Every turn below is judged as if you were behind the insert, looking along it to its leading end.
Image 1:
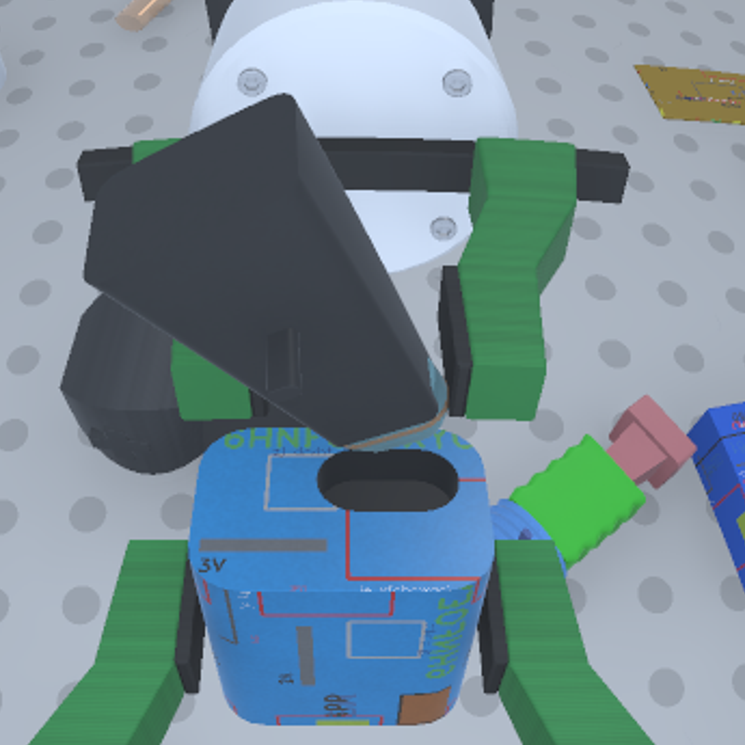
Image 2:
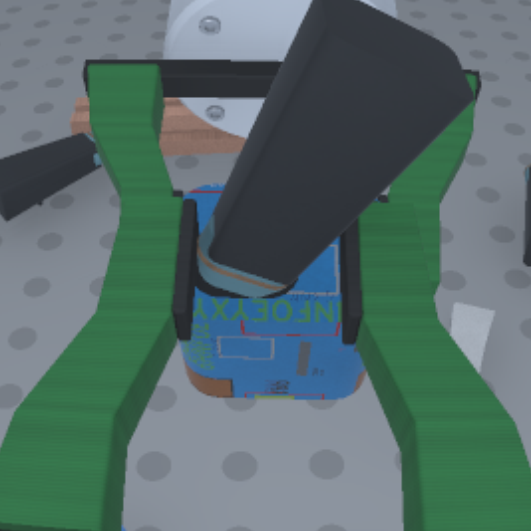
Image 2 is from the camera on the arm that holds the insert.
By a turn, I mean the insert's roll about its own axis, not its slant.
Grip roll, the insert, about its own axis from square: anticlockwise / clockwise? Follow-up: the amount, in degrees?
Anticlockwise, 4°

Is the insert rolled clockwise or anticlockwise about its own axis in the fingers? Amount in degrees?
Anticlockwise, 4°

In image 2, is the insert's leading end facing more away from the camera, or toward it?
Away
